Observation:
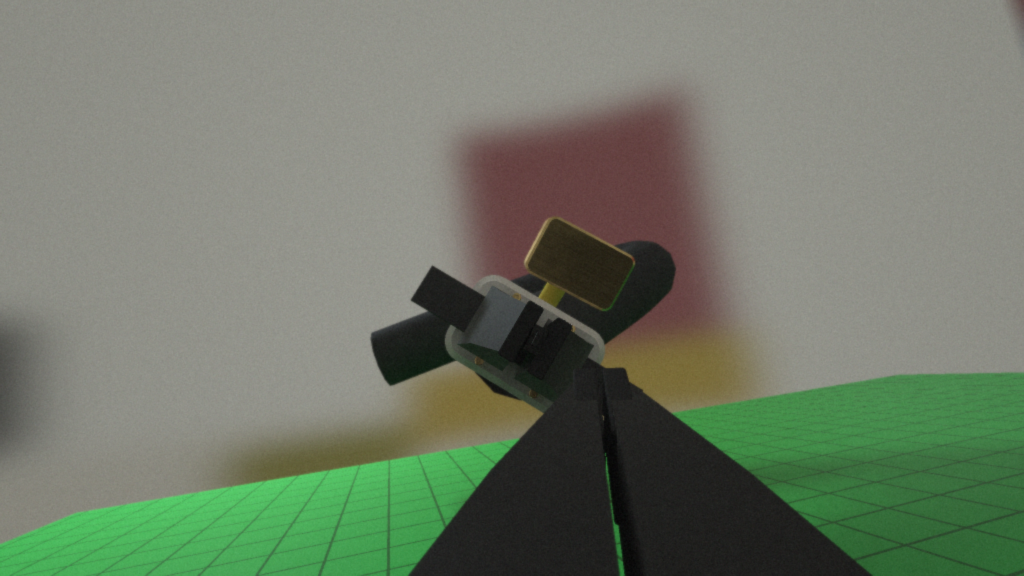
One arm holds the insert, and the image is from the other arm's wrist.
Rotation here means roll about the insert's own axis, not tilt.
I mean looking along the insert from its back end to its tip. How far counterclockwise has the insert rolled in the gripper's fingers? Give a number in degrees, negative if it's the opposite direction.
-4
